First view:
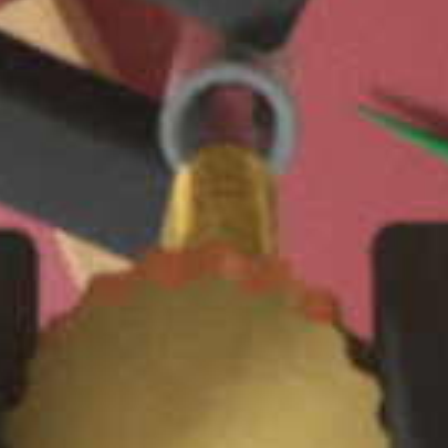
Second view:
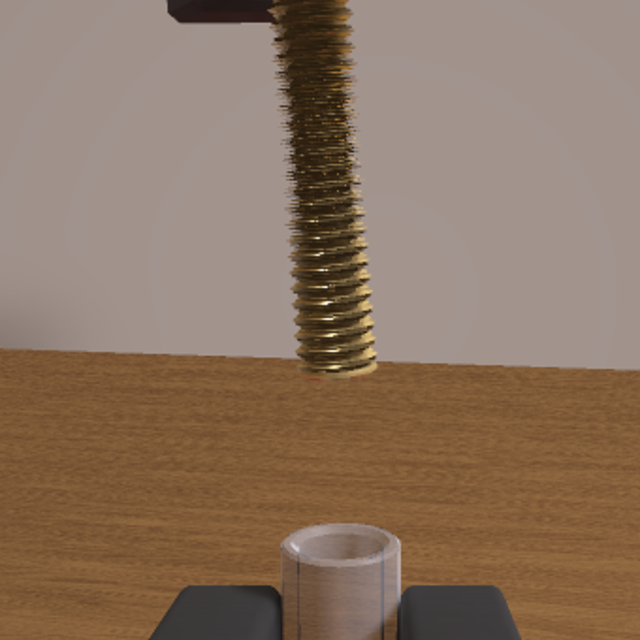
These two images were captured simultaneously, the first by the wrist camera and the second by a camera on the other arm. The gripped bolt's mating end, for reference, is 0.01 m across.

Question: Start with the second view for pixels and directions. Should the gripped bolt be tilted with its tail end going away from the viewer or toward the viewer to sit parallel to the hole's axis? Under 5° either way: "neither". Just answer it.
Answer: neither

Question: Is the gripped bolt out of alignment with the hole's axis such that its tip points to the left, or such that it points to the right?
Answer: right

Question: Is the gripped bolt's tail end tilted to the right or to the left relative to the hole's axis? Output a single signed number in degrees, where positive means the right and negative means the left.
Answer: -4
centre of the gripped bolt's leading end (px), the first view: [224, 194]
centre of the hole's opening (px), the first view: [230, 130]
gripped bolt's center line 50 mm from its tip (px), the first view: [205, 386]
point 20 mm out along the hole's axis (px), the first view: [224, 193]
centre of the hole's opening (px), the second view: [340, 541]
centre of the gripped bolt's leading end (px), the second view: [337, 372]
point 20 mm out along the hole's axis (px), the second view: [339, 381]
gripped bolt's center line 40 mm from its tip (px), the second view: [312, 33]
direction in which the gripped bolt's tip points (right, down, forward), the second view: [0.07, 0.99, 0.14]
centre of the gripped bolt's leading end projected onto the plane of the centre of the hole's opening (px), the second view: [338, 541]
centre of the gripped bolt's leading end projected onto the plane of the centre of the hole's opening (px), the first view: [230, 128]

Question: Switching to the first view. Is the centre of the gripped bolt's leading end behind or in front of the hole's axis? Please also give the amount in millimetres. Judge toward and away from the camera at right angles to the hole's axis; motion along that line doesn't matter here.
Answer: 0 mm

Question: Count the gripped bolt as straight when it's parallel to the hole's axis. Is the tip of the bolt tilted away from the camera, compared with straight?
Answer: Yes

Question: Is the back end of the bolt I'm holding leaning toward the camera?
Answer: Yes.
